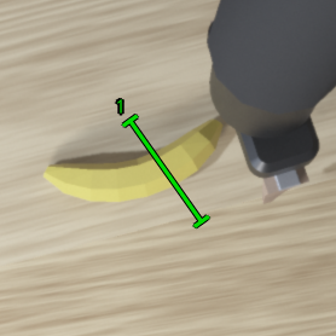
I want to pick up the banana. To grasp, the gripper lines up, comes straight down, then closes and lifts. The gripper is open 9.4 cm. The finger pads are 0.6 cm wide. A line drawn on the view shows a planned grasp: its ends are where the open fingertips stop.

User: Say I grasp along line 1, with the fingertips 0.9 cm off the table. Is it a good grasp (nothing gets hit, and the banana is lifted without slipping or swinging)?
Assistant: Yes.
